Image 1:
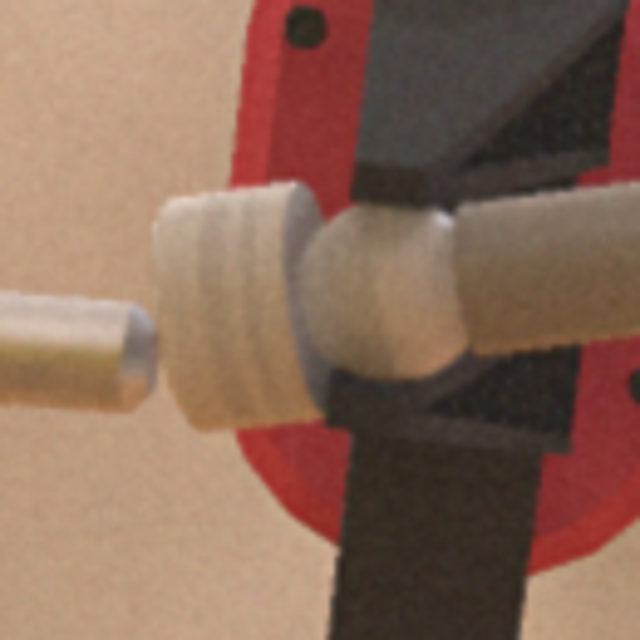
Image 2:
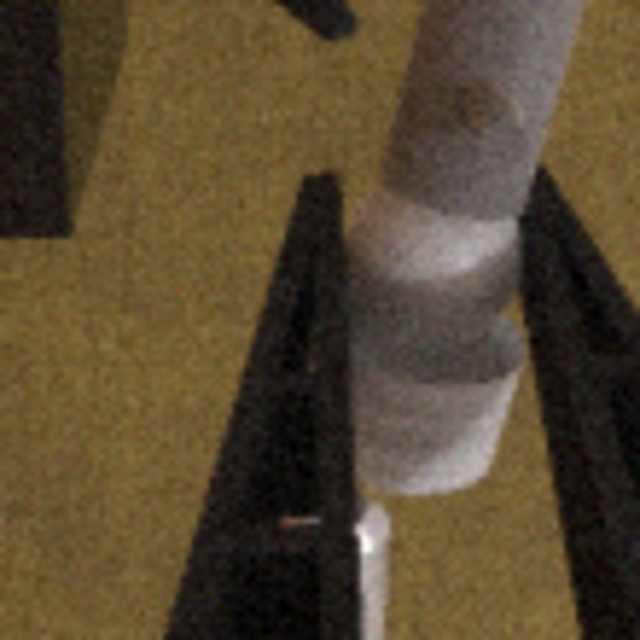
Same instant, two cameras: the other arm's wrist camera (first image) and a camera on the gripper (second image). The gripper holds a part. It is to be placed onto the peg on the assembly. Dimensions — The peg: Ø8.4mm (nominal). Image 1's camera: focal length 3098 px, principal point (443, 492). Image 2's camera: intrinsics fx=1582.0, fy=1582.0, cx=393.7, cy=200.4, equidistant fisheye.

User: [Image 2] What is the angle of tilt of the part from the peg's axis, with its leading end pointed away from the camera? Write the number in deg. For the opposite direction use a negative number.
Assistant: -6

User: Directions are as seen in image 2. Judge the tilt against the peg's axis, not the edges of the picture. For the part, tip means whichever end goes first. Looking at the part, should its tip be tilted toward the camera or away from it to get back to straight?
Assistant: away

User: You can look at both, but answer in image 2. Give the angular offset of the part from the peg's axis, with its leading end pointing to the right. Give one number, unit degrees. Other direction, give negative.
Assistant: -11

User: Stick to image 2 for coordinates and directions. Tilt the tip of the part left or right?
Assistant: Right

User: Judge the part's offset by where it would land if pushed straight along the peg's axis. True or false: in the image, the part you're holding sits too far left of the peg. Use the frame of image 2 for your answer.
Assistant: False

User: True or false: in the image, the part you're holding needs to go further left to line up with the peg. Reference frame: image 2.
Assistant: True

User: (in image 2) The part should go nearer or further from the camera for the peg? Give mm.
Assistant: Nearer, 5 mm.
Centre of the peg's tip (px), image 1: (153, 360)
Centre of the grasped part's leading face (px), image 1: (185, 316)
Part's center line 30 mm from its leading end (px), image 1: (593, 264)
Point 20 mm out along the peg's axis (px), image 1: (420, 380)
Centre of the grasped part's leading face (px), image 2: (384, 431)
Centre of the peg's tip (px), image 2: (334, 506)
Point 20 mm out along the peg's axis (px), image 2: (338, 282)
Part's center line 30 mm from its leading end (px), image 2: (484, 69)
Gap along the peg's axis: 3 mm
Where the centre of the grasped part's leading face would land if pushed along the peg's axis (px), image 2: (383, 462)
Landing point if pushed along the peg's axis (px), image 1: (142, 313)

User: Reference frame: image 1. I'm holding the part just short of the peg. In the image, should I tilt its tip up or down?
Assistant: Up

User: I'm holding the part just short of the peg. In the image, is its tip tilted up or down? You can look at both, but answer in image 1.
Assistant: Down

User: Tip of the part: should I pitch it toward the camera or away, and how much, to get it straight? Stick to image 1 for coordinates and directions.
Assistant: Toward, 6°

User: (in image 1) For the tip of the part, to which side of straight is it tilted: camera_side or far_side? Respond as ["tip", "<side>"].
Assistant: ["tip", "far_side"]
